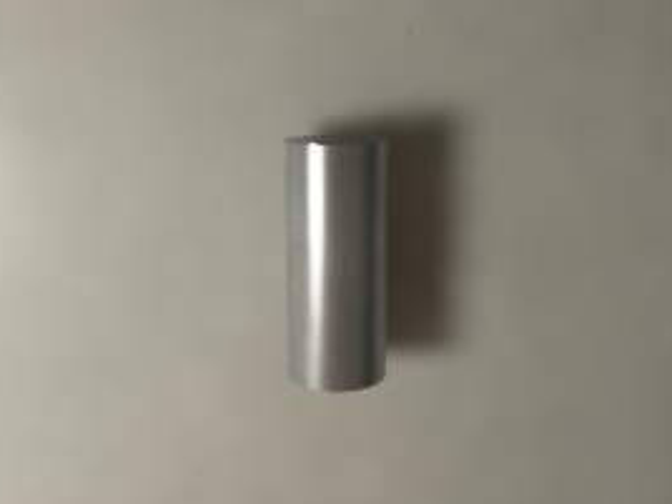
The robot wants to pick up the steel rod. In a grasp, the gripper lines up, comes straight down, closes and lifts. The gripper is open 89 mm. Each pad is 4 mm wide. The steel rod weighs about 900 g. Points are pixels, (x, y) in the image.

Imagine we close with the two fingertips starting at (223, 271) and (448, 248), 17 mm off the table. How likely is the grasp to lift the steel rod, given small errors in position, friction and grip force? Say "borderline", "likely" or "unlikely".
likely
